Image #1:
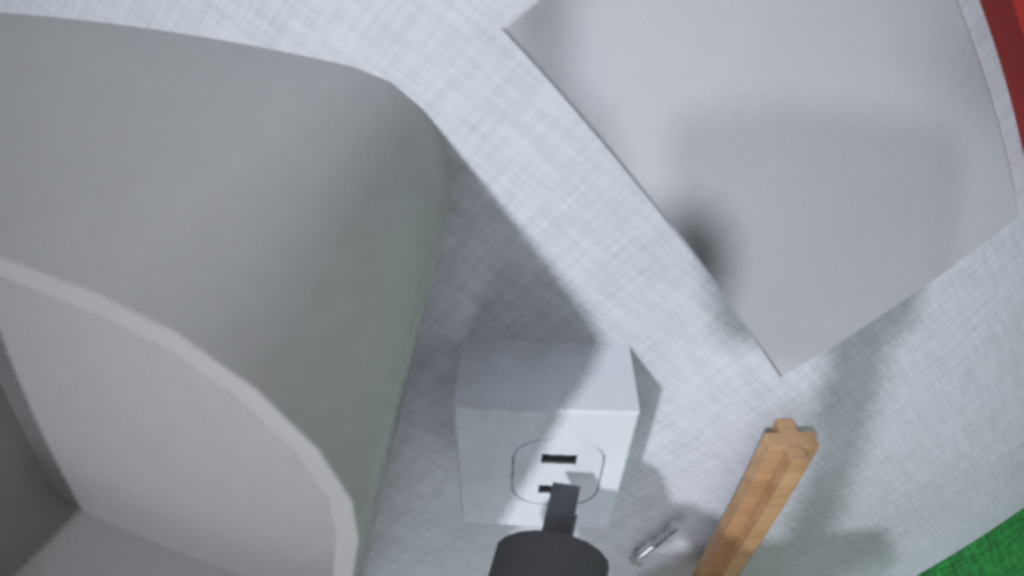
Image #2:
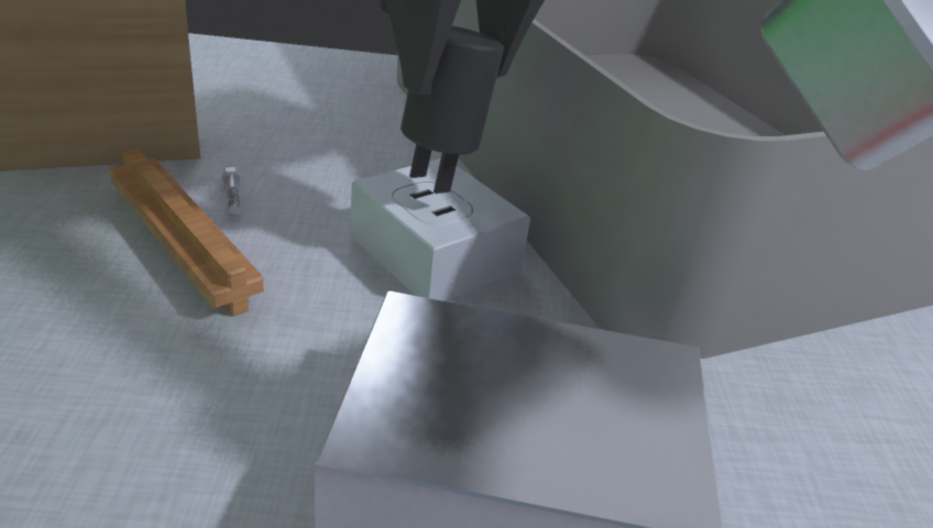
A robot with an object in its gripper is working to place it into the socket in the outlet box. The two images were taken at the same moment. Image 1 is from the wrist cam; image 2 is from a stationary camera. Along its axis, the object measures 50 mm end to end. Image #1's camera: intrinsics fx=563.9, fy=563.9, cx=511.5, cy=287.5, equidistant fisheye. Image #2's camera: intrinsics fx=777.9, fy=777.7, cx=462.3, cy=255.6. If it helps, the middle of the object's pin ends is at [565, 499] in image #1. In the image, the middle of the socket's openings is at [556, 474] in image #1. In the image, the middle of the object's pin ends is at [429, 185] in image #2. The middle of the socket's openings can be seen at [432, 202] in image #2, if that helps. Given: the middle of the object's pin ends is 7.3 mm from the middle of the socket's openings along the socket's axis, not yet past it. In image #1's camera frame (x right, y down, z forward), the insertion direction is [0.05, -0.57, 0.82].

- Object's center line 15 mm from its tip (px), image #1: [553, 554]
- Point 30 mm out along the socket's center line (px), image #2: [439, 120]
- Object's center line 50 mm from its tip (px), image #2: [462, 34]
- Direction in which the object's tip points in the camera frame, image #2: [-0.22, 0.88, 0.43]
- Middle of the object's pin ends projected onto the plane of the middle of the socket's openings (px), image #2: [427, 203]
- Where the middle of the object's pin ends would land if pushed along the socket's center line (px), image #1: [565, 475]
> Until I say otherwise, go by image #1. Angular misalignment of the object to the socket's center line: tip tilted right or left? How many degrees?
Right, 11 degrees
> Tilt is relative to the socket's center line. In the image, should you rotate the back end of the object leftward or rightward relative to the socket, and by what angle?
Rightward, 11°
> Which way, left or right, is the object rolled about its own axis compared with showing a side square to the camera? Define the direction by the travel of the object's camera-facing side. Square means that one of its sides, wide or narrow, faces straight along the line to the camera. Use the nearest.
Left
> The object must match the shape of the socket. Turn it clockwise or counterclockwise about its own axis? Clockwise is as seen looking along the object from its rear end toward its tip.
Clockwise
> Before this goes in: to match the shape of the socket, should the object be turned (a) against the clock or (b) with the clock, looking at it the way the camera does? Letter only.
b
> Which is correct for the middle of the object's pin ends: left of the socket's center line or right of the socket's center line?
Right
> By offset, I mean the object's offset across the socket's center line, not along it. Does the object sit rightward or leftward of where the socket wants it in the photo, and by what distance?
Rightward, 2.1 mm
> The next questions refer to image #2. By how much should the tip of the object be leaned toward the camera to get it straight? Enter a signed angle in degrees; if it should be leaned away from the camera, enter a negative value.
-8°
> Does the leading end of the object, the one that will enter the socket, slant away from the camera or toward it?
toward
